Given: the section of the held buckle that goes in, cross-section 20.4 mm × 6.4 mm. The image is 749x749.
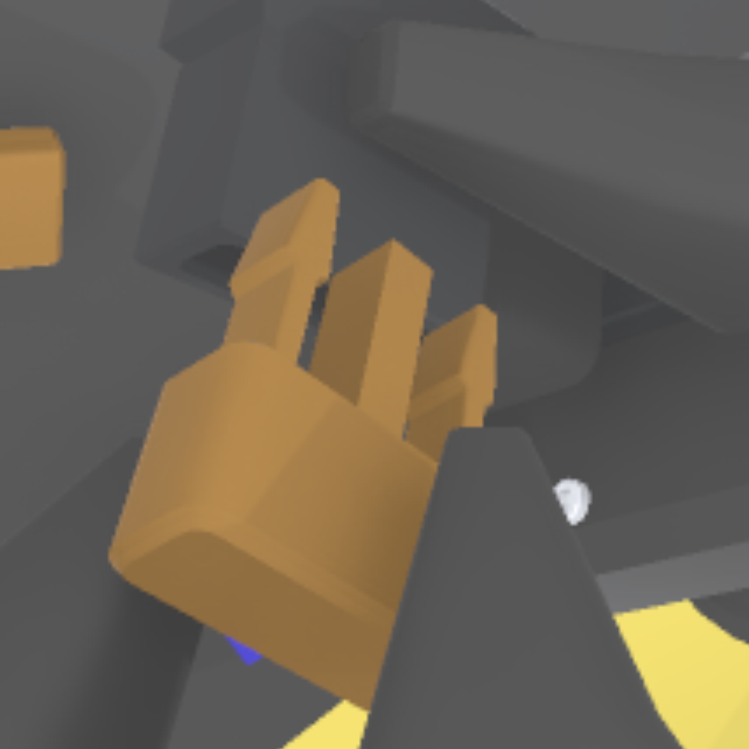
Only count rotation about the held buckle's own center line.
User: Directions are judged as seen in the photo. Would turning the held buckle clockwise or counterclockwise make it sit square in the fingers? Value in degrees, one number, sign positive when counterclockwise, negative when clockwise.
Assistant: -32

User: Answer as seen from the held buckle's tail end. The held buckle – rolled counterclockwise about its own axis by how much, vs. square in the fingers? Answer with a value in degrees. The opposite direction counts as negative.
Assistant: 32

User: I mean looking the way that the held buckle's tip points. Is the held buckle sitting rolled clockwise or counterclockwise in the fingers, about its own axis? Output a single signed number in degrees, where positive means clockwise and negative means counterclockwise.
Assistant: -32
